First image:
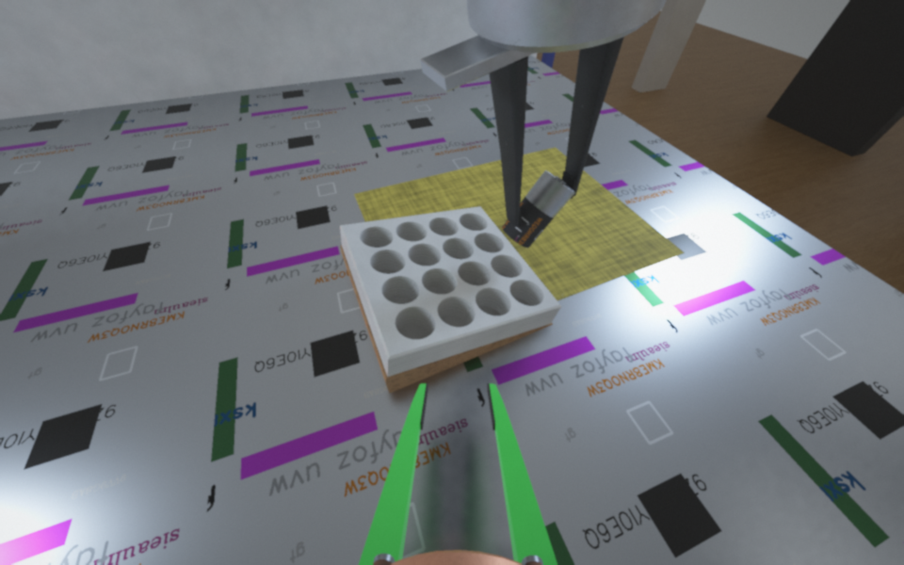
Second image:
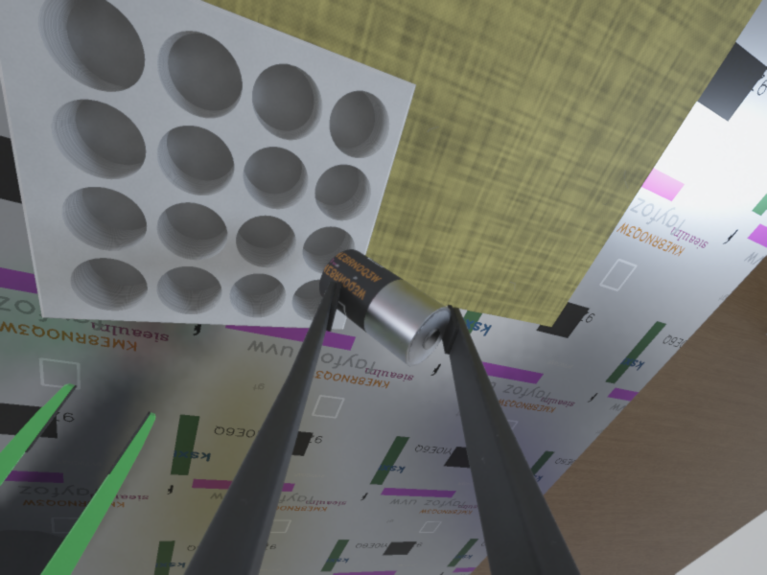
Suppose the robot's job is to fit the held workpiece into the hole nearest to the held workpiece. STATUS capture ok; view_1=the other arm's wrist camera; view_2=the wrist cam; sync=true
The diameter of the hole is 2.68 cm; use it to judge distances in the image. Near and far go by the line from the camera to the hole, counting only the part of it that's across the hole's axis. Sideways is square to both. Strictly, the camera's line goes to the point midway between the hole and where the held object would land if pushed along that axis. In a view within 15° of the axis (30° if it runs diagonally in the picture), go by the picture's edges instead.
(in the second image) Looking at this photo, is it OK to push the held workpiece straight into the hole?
No. Swing the held workpiece's rear end 24° to the left and 15° nearer to the camera, pivoting on its tip. Move the held workpiece 1.0 mm to the left and 1.7 mm further from the camera. Then slide it straight in.
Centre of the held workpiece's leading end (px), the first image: (515, 237)
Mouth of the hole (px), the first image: (506, 265)
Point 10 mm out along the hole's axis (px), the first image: (510, 256)
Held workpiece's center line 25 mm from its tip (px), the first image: (536, 210)
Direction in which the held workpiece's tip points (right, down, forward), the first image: [-0.54, 0.72, 0.43]
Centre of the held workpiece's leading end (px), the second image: (342, 275)
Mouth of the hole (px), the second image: (329, 251)
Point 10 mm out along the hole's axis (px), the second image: (333, 260)
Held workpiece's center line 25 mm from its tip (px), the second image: (382, 304)
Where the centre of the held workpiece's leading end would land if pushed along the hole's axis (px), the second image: (330, 247)
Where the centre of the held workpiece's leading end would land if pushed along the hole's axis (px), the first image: (505, 264)

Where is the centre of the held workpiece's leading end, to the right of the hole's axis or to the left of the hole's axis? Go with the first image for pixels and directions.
Left

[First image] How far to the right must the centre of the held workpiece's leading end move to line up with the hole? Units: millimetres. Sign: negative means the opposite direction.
+1.5

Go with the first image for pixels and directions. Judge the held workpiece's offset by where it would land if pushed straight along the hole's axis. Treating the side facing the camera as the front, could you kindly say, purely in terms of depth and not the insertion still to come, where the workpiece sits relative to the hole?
Behind it

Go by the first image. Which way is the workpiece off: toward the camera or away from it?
Away from the camera, 1.3 mm.
